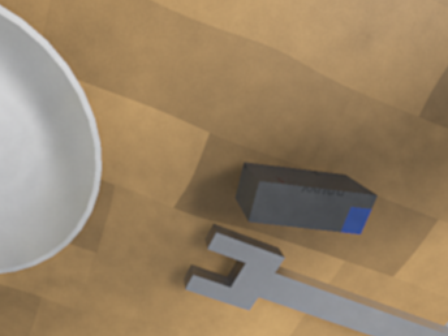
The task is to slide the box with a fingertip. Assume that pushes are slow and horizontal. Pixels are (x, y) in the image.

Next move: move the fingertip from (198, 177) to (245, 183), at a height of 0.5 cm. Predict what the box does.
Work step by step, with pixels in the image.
In the image, it goes mostly right.
The center of mass is at (299, 196). Projected to the push's height, it's at (292, 189).
The push's line passes through the center of mass.
Pushing right, through the center of mass, slides it with almost no turn.
Answer: It slides along with almost no turn.
